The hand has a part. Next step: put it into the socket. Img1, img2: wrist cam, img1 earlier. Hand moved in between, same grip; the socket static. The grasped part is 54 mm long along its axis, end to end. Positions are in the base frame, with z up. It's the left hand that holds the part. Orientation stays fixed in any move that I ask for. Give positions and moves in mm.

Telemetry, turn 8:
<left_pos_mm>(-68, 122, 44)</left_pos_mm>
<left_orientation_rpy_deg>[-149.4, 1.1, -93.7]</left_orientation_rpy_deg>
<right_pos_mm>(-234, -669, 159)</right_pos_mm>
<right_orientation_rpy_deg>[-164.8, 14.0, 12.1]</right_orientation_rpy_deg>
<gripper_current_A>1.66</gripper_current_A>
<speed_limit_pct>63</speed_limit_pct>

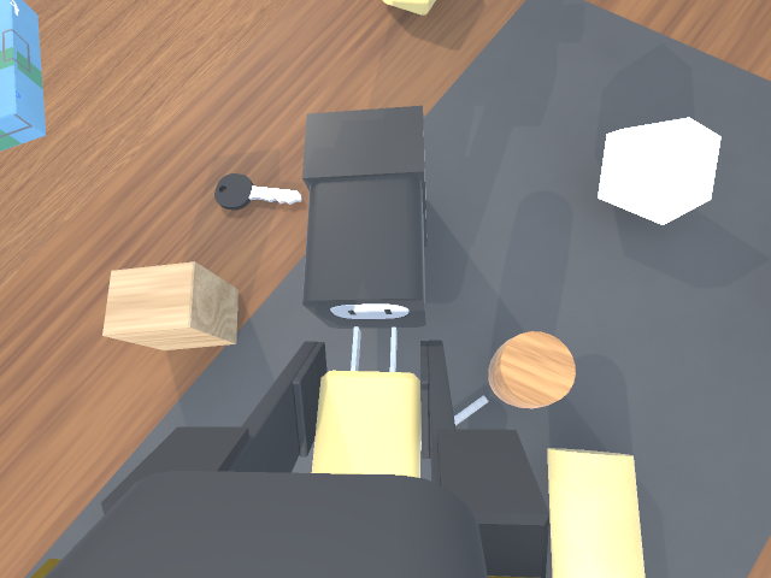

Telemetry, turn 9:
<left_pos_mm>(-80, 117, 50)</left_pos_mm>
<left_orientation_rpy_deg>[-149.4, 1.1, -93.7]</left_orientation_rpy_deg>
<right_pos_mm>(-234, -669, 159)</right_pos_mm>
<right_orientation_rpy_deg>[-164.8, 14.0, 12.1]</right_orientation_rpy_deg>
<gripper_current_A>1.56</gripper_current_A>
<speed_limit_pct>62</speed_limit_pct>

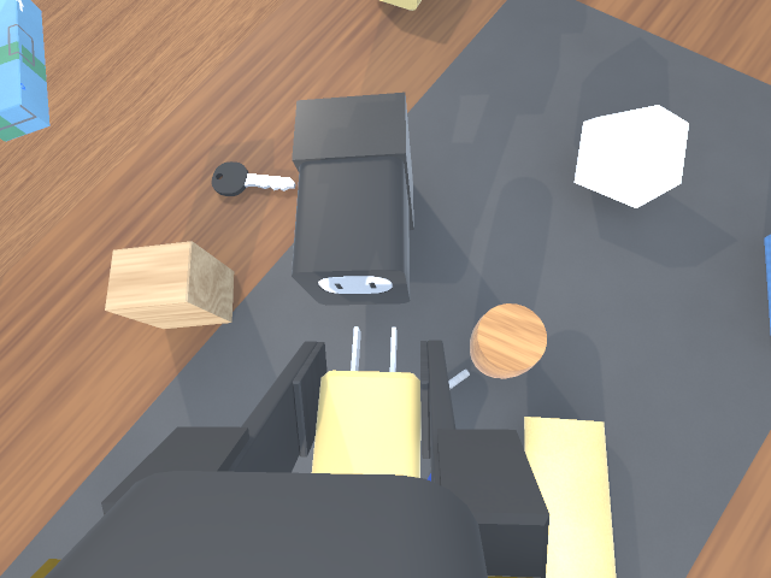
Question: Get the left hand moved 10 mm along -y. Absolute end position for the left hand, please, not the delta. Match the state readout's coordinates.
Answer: (-80, 107, 50)
